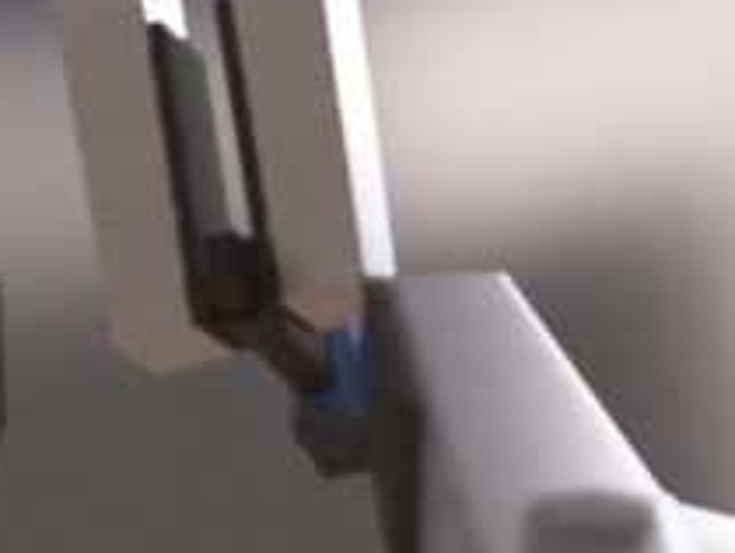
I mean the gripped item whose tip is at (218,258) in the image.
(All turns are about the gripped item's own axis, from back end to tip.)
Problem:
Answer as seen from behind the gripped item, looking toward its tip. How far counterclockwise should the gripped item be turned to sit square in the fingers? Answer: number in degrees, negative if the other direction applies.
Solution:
-2
